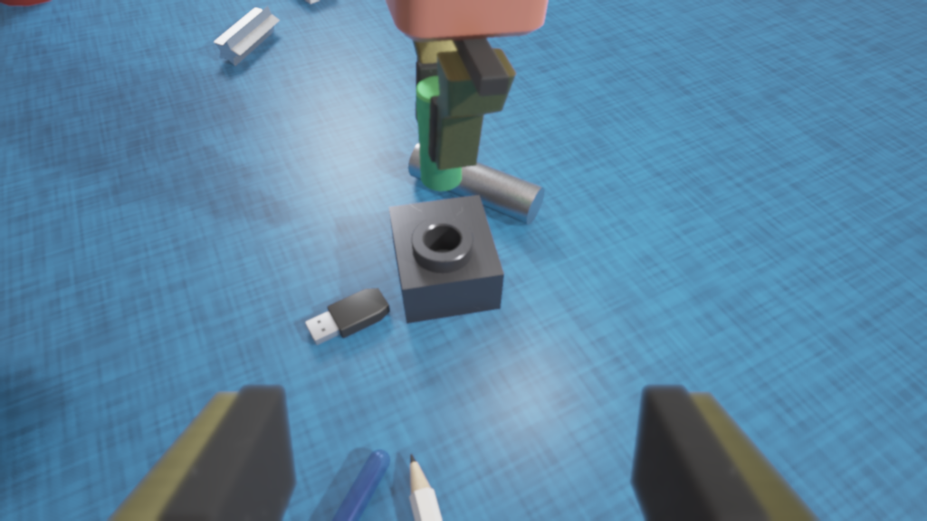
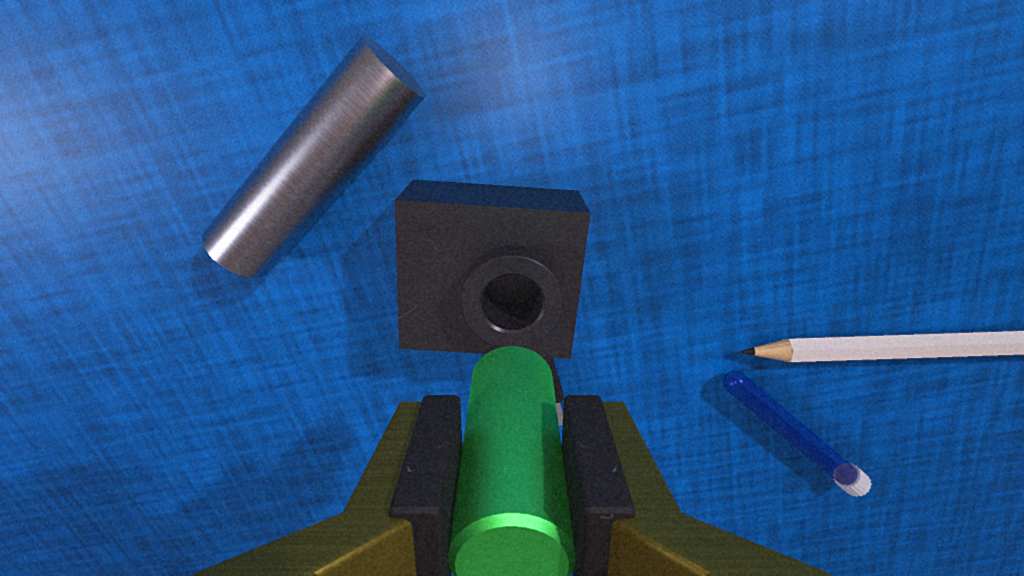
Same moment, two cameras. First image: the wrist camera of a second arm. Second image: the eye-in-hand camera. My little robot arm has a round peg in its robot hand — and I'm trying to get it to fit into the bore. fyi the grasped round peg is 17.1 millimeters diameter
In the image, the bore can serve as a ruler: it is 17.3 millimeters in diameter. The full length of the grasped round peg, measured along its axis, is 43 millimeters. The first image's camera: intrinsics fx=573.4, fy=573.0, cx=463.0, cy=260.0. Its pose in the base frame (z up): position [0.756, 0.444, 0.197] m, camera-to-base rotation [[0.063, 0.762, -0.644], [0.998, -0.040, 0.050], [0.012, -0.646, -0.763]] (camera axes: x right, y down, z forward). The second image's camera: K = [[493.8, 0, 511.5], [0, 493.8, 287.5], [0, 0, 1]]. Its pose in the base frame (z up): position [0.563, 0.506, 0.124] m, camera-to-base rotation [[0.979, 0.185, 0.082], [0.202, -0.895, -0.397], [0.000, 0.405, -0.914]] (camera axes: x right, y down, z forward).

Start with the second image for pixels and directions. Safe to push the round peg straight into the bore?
Yes. It's lined up and straight, so push it straight in.
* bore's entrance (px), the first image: [442, 237]
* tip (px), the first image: [441, 178]
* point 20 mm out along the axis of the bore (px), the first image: [441, 207]
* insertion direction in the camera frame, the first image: [-0.01, 0.65, 0.76]
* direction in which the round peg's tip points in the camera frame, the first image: [-0.01, 0.65, 0.76]
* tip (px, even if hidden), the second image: [512, 378]
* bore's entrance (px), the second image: [512, 304]
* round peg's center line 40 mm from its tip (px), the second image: [511, 544]
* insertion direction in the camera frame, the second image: [0.00, -0.40, 0.91]
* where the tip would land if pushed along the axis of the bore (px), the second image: [512, 304]
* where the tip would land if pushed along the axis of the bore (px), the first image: [442, 237]
